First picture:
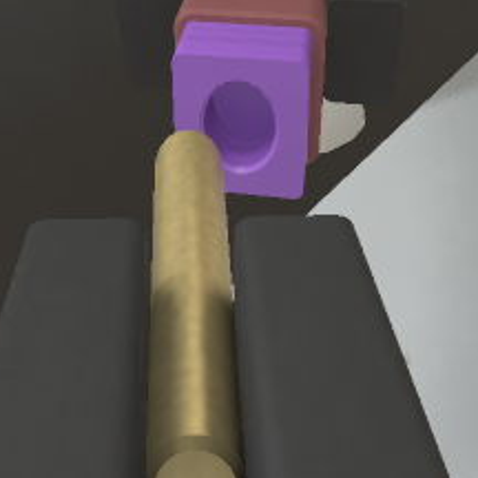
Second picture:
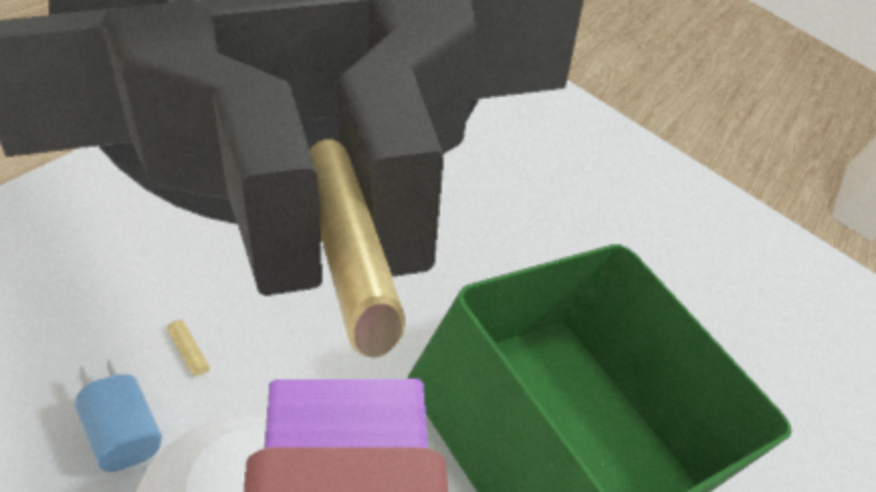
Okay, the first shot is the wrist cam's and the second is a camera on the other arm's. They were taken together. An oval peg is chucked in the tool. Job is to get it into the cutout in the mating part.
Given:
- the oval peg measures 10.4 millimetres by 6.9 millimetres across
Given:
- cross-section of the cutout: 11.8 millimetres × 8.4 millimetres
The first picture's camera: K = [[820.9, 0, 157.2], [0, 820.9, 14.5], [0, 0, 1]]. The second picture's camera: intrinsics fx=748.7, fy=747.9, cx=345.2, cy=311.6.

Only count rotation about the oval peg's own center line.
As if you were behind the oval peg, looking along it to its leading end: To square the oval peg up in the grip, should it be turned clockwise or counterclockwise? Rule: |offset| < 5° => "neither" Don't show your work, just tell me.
neither
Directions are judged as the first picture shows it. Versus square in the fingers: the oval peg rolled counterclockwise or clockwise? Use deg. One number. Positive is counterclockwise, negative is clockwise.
0
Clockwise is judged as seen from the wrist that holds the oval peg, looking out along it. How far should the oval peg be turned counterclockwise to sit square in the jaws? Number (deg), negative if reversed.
0
